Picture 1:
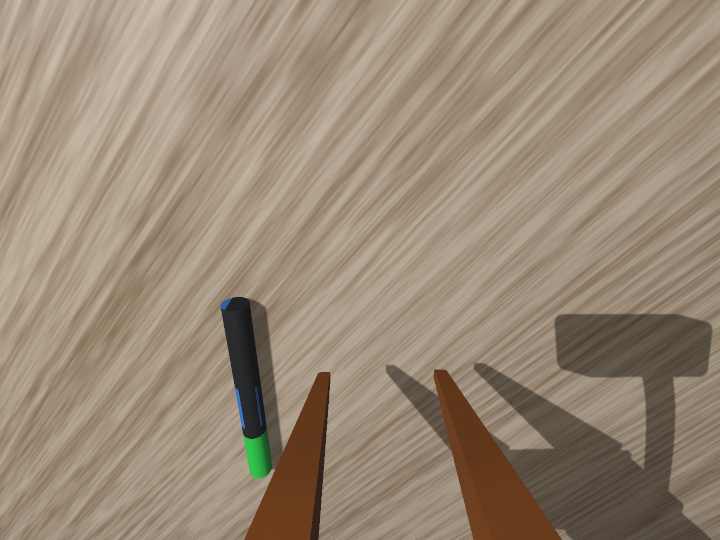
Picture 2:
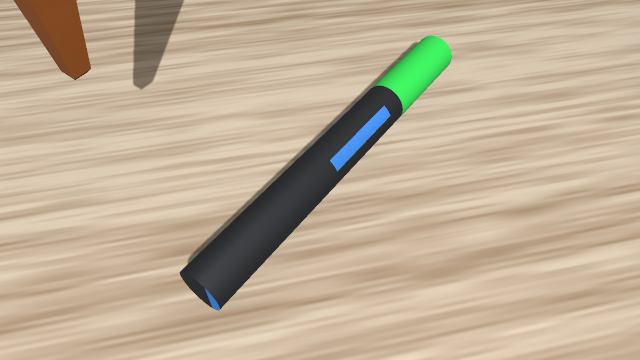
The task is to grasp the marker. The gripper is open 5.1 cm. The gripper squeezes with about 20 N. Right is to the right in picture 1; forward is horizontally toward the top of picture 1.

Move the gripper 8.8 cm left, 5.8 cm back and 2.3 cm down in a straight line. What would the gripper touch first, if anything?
Nothing
